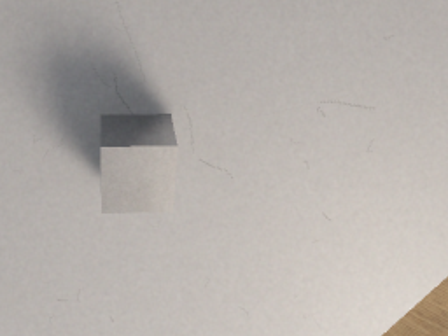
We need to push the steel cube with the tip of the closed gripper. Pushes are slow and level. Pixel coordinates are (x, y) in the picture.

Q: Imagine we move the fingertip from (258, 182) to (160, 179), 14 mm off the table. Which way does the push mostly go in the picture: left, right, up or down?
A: left

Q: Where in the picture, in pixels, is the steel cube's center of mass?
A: (136, 163)

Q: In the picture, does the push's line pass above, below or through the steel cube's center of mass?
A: Below it

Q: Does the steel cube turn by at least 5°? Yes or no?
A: Yes
